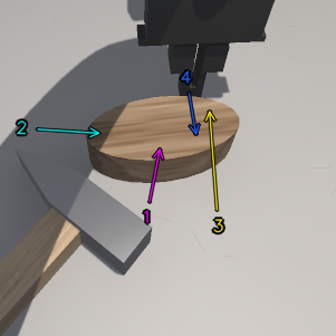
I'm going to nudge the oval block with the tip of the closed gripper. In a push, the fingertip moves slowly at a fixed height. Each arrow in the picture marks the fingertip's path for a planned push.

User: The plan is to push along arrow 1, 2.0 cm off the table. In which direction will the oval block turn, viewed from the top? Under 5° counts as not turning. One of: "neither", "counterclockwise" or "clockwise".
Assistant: neither
